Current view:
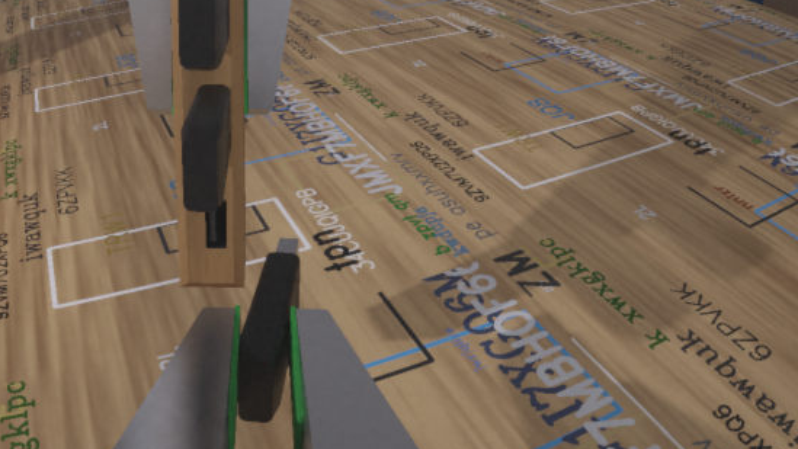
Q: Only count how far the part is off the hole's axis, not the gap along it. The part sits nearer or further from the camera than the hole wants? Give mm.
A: Further, 7 mm.
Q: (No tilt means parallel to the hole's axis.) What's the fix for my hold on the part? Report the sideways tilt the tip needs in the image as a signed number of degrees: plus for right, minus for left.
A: -8°
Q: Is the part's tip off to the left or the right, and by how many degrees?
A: The right, 8°
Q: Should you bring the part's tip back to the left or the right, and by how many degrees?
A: The left, 8°
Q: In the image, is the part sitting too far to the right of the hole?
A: Yes
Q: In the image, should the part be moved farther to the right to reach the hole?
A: No
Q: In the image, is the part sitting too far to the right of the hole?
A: Yes
